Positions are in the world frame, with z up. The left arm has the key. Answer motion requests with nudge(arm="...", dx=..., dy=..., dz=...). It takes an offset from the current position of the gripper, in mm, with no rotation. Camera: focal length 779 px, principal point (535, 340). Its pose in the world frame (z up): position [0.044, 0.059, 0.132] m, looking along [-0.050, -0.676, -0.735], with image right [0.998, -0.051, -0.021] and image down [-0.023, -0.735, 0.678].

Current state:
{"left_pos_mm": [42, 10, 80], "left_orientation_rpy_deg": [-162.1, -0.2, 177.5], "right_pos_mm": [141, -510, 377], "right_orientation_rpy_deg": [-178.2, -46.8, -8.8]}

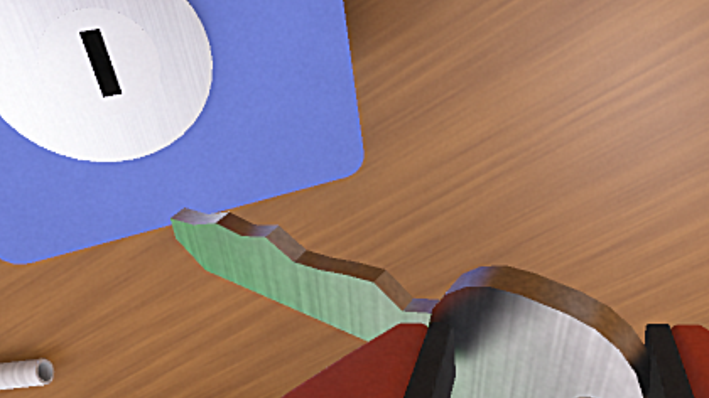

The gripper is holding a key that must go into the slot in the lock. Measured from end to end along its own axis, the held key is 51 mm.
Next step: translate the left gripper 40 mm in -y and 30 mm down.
nudge(arm="left", dx=0, dy=-40, dz=-30)
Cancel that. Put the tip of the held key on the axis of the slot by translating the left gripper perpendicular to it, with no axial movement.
nudge(arm="left", dx=0, dy=1, dz=0)
